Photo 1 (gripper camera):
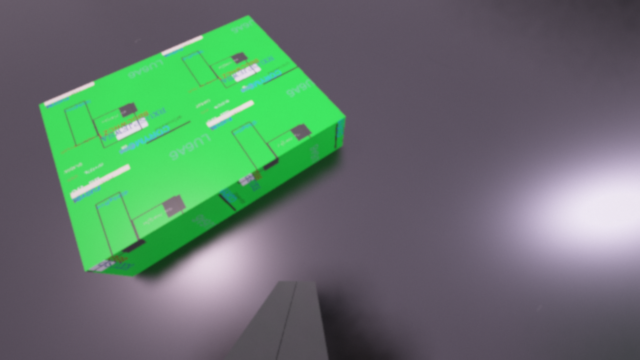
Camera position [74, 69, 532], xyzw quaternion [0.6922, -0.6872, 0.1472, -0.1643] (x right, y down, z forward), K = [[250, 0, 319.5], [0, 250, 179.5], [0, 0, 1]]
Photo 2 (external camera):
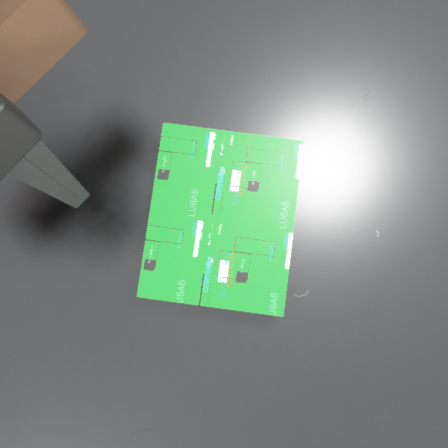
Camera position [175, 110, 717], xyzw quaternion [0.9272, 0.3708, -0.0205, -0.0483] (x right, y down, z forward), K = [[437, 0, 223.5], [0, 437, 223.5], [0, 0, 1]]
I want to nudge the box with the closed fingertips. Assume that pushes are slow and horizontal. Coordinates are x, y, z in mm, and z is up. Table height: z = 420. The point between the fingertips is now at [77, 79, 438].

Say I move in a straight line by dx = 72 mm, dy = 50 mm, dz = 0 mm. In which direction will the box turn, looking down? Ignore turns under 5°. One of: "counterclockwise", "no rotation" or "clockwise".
no rotation

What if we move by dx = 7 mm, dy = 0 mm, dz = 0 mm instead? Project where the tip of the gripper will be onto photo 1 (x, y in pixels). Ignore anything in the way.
[298, 266]

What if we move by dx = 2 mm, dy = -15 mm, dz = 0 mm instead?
[341, 280]

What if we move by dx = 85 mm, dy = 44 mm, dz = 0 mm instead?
[218, 101]

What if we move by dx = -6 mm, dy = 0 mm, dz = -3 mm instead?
[297, 307]
